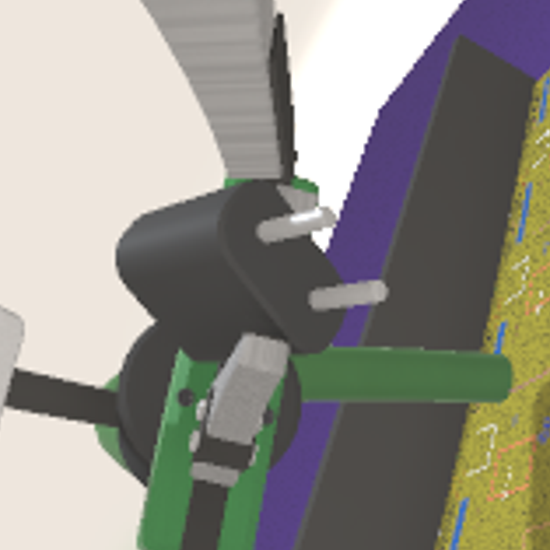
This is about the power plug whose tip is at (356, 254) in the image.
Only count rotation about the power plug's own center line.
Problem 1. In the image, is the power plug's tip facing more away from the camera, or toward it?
toward

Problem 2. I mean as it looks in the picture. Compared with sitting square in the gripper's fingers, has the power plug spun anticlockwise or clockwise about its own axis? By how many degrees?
clockwise, 23°

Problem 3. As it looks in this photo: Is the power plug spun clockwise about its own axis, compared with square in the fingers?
yes
